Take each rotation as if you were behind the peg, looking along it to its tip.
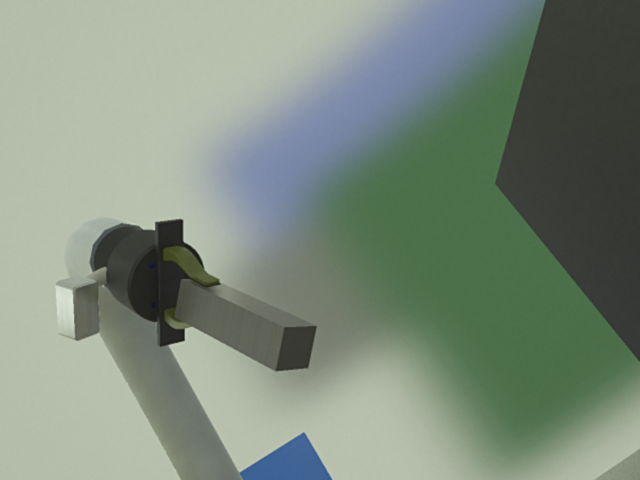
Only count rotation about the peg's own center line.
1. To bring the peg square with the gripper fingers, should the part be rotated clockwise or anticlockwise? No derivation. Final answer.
Clockwise
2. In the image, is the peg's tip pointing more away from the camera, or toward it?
Toward
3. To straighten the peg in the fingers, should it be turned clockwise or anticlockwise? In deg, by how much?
Clockwise, 12 degrees
